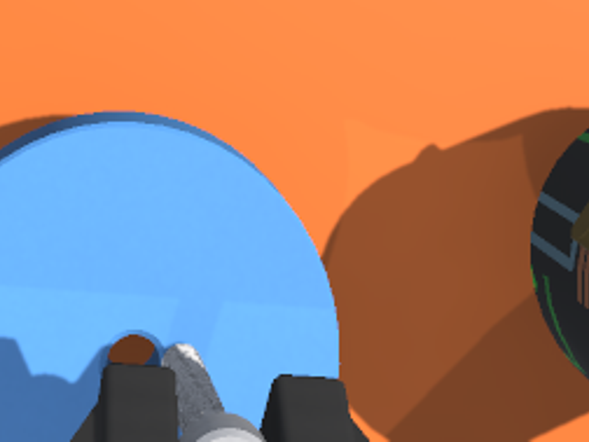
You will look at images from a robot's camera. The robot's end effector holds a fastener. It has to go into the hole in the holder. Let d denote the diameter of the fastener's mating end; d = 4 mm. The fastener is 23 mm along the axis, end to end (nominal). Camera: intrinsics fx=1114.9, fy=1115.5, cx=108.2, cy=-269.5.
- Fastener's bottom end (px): [181, 365]
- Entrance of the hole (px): [134, 366]
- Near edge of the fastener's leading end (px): [176, 343]
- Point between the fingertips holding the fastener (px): [214, 411]
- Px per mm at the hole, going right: 10.9
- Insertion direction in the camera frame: [-0.05, 0.14, 0.99]
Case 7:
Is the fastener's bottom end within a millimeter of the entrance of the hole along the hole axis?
Yes
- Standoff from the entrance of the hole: 0.2 mm
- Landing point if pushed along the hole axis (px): [181, 364]
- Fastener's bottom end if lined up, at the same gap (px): [134, 367]
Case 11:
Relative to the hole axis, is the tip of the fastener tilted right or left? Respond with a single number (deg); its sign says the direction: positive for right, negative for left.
-2
